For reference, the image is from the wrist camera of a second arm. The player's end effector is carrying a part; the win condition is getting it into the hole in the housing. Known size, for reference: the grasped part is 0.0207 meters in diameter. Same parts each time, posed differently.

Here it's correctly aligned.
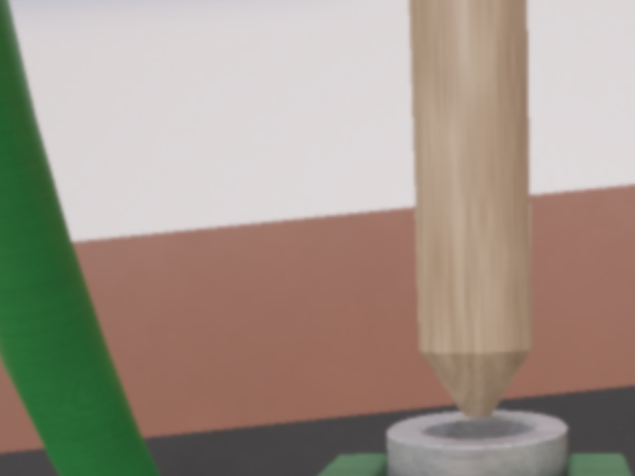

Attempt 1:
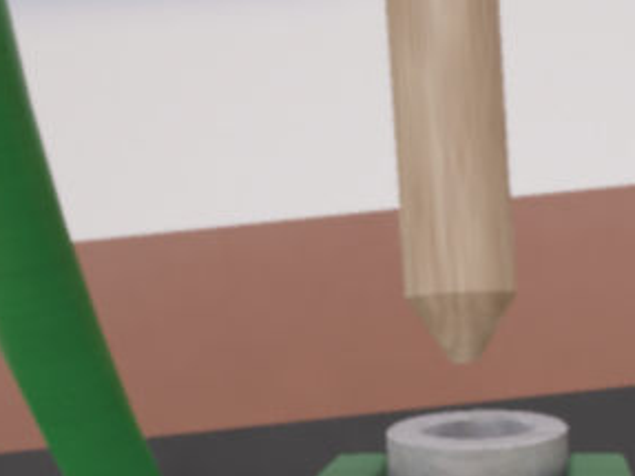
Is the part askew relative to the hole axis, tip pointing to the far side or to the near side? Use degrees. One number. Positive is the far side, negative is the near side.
-2
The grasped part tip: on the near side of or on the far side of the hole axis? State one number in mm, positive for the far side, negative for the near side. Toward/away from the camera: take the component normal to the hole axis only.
2.1
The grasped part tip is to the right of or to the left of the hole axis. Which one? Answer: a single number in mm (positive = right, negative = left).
-2.0
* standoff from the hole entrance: 11.9 mm
